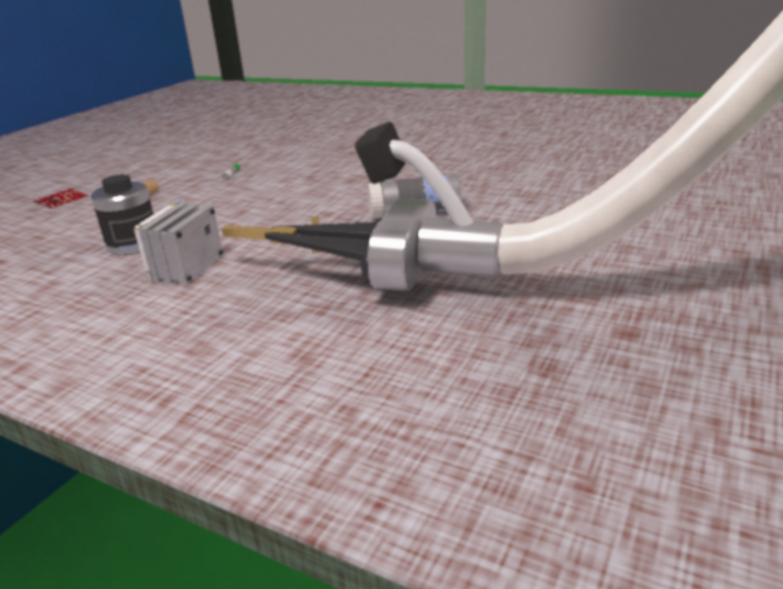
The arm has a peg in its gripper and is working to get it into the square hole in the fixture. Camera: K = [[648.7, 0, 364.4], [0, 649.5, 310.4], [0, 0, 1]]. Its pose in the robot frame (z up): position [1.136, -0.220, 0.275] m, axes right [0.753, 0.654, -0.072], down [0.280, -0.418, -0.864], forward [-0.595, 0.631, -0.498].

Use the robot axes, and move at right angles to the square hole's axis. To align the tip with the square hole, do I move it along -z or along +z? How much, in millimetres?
1 mm -z
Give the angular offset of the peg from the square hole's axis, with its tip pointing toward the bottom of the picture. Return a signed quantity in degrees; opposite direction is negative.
0
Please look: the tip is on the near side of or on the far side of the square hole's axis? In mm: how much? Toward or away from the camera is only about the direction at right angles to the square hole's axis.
Unclear from this view: probably between 2 mm to the near side and 8 mm to the far side. A closer look or another angle would help.
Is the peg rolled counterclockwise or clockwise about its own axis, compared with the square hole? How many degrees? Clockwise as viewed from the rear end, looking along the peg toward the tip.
Unclear from this view: somewhere between 38° clockwise and 28° counterclockwise. A closer look or another angle would help.
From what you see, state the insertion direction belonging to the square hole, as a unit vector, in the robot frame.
[-0.93, -0.37, 0.00]
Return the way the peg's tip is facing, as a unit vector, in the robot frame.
[-0.93, -0.37, 0.00]
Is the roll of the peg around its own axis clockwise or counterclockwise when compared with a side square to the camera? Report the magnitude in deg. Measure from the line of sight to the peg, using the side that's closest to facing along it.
Unclear from this view: somewhere between 14° counterclockwise and 79° counterclockwise. I'd look again from closer, or from another side.
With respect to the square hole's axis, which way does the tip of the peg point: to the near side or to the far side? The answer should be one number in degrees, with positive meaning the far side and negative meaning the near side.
0
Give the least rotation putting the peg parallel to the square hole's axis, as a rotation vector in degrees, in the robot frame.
[0, 0, 0]
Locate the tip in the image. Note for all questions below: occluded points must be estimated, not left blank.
(224, 230)
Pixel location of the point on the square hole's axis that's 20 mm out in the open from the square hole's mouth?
(225, 231)
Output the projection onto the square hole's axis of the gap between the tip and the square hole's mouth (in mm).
19
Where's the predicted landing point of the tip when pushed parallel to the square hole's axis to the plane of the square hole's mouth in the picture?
(207, 229)
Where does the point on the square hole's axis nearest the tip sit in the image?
(224, 231)
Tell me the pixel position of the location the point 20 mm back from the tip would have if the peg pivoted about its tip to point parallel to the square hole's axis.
(242, 232)
